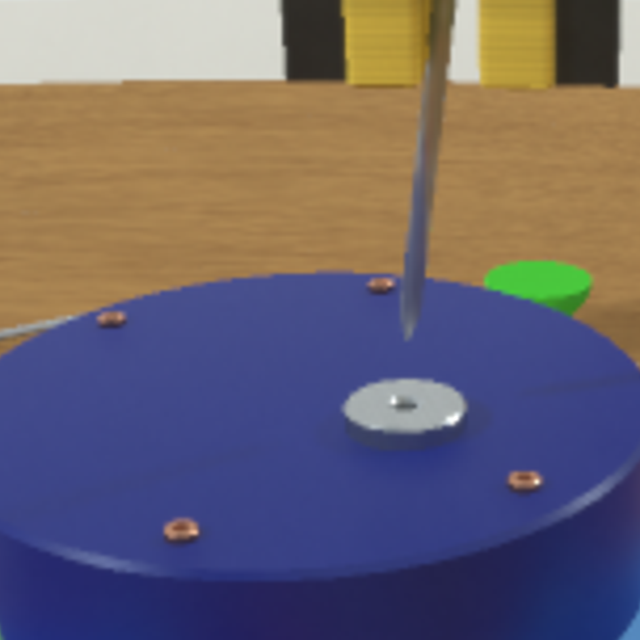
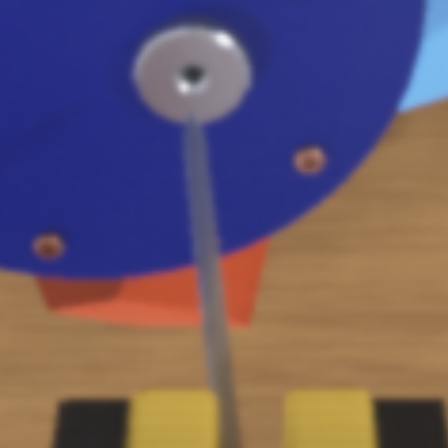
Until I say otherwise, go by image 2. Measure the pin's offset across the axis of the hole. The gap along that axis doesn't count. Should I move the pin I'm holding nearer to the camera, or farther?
I should move it farther.

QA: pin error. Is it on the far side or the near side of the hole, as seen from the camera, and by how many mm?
Near side, 2 mm

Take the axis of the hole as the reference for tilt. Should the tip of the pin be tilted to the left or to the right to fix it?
The tip should be tilted to the right.

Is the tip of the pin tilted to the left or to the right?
The tip is tilted to the left.

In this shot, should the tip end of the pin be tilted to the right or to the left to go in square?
It should be tilted to the right.

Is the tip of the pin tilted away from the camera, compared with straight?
No

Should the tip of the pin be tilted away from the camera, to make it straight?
Yes
